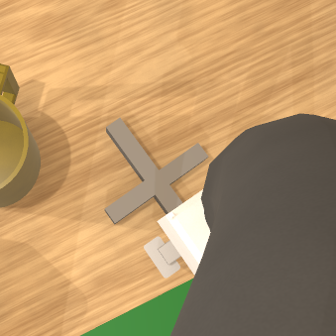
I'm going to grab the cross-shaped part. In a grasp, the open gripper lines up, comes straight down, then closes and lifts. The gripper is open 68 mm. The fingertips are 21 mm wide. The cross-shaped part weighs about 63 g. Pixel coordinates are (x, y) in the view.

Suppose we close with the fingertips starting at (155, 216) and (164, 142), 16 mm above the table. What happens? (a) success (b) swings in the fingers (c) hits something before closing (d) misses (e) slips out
a
